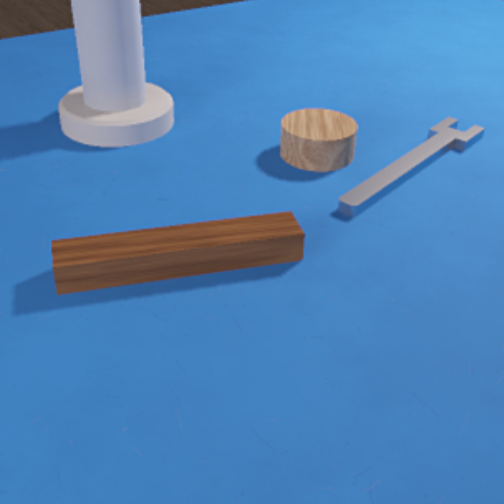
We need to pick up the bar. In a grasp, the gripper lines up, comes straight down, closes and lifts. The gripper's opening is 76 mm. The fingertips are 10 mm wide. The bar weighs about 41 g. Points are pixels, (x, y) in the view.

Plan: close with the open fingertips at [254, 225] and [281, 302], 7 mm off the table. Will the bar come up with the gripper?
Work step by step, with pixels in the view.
Way in: clear.
The fingers overlap it by 12 mm from their tips.
Width at the pads: 26 mm
Once gripped, the pads press on it head-on.
Weight: about 41 g
Center of mass: [180, 250], 48 mm horizontally from the middle of where it's gripped
The pads can hold that.
Answer: Yes.
